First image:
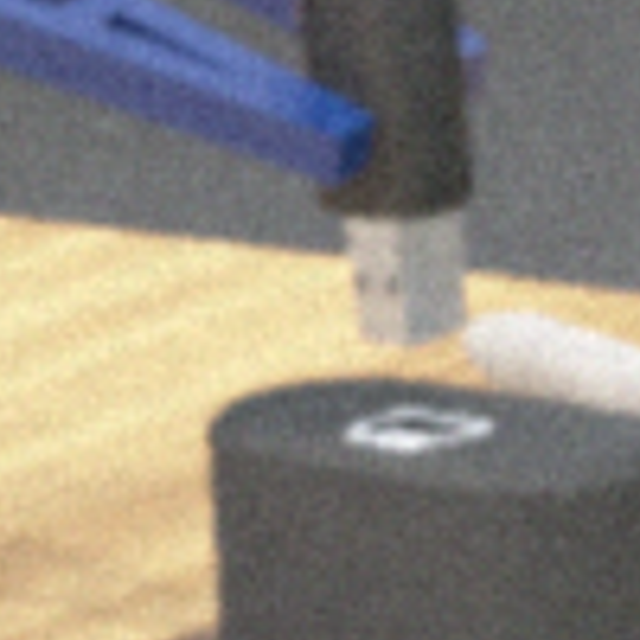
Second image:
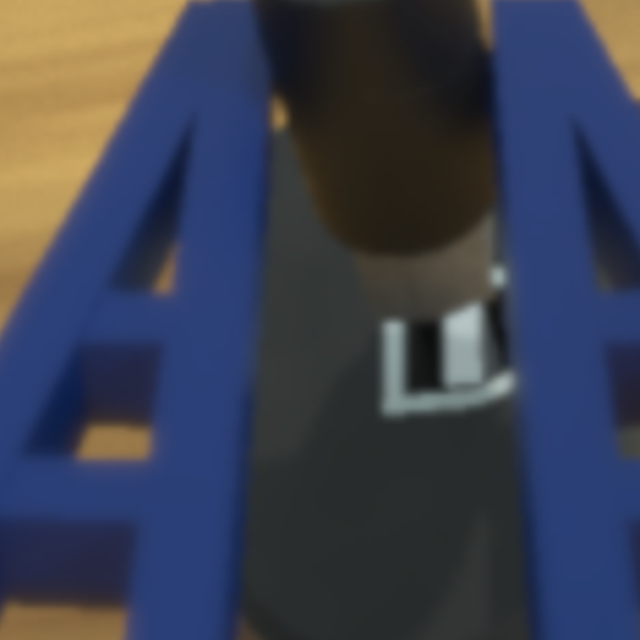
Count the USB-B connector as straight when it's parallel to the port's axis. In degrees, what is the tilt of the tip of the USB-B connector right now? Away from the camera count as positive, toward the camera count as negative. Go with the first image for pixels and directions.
+3°
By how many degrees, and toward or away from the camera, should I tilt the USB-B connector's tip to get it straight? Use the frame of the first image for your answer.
3 degrees, toward the camera.
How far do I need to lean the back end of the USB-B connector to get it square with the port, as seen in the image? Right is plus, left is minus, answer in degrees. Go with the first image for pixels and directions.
2°
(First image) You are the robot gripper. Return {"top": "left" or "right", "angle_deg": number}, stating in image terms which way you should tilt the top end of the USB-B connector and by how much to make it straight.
{"top": "right", "angle_deg": 2}
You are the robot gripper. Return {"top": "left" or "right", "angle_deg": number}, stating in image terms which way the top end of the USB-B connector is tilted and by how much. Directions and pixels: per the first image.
{"top": "left", "angle_deg": 2}
